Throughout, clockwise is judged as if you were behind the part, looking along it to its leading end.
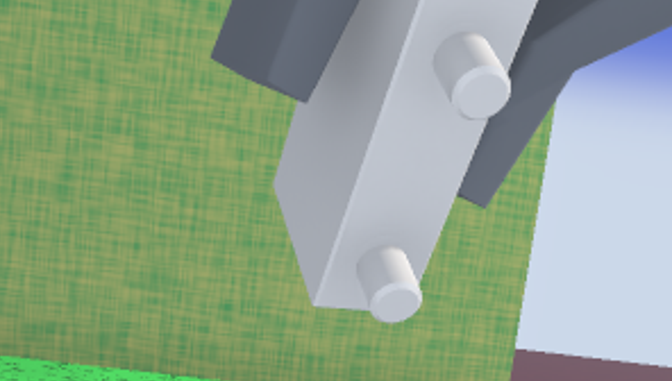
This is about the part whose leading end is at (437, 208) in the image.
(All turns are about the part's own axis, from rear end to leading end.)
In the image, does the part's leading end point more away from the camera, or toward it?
Toward

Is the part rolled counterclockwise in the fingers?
No
